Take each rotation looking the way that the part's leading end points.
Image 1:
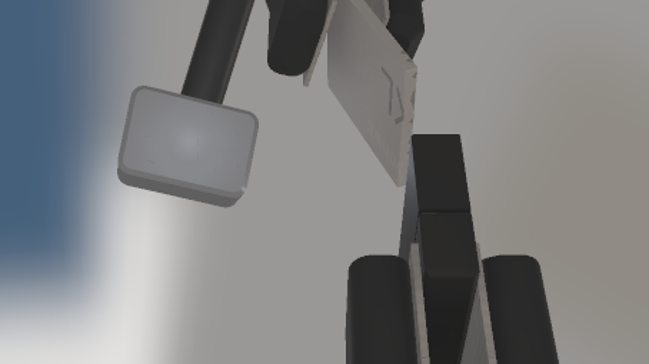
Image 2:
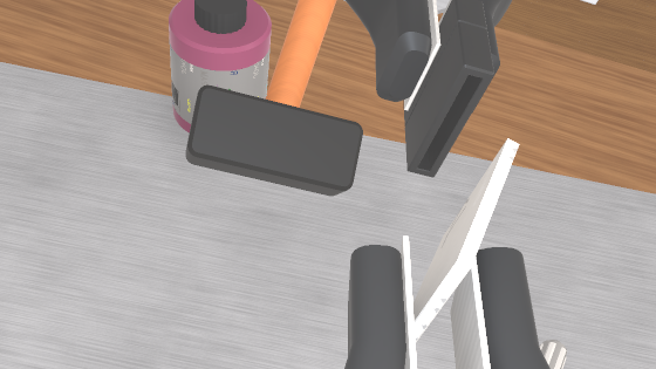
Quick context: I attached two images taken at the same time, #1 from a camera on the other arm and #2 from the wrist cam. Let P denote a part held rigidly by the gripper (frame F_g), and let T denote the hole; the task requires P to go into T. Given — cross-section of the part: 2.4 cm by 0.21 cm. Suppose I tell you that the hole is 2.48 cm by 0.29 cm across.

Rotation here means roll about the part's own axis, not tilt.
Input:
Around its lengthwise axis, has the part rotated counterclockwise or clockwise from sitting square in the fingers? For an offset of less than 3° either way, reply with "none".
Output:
Clockwise
